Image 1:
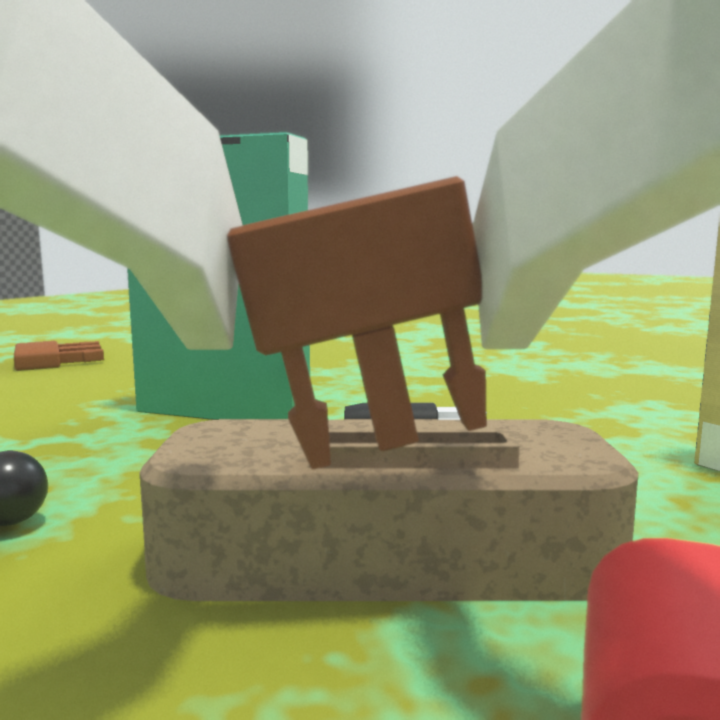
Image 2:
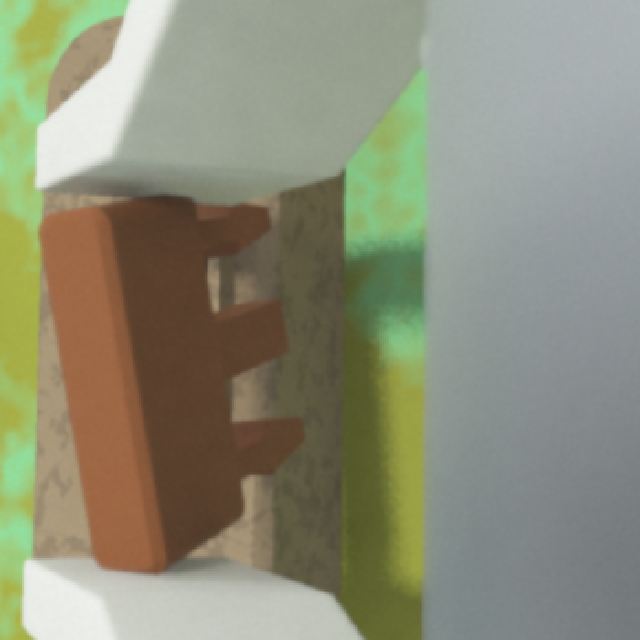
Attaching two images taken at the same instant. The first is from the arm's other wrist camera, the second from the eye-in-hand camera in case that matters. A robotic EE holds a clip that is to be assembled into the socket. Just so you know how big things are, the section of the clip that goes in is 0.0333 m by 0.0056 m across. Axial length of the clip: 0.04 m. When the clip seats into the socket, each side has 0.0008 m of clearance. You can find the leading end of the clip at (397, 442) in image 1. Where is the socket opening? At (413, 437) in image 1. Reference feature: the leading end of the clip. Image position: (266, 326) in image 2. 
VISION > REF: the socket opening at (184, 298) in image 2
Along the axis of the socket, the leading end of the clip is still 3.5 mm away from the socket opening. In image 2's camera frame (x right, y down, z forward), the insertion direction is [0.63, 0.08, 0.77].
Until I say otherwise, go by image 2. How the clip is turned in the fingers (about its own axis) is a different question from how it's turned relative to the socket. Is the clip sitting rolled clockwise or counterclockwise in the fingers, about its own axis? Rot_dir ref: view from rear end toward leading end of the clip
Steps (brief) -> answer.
Across its leading end, its midline runs from (247, 208) to (285, 443)
Square in the fingers, that would run from (256, 207) to (275, 443)
So it's rolled about 5° counterclockwise
So: Counterclockwise
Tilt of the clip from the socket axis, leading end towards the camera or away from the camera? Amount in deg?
4° away
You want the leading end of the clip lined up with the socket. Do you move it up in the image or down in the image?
Up
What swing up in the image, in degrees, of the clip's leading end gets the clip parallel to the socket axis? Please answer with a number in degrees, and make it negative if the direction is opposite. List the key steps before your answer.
Leading end at (266, 326)
30 mm back along its center line: (148, 375)
If it were straight, that would be at (136, 312)
The difference has a component of 60.6 px down in the image
At about 9.42 px/mm, that's 60.6 / 9.42 = 6.4 mm
Its rear end leans asin(6.4 / 30) = 12° that way, so its leading end points up in the image
So: -12
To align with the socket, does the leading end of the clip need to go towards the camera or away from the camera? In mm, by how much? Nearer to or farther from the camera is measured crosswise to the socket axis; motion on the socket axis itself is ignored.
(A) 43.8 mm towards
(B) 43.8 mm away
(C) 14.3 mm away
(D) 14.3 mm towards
C
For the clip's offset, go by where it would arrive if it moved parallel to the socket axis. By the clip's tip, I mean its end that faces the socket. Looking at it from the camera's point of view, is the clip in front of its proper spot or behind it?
front
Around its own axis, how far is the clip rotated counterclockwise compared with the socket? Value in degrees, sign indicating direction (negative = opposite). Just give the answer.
5
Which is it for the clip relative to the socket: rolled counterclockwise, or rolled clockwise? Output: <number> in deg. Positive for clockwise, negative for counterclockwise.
-5
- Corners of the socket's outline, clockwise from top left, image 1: (322, 431), (501, 431), (509, 443), (320, 443)
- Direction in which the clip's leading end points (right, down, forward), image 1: [0.22, 0.95, 0.23]
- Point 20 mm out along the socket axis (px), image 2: (100, 287)
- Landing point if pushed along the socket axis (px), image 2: (279, 327)
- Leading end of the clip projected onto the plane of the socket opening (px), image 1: (397, 462)
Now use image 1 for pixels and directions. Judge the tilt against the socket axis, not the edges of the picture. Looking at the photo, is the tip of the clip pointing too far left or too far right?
It's pointing too far right.
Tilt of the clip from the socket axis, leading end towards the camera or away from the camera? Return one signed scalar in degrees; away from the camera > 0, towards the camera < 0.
3
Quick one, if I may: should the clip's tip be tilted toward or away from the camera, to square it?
Toward
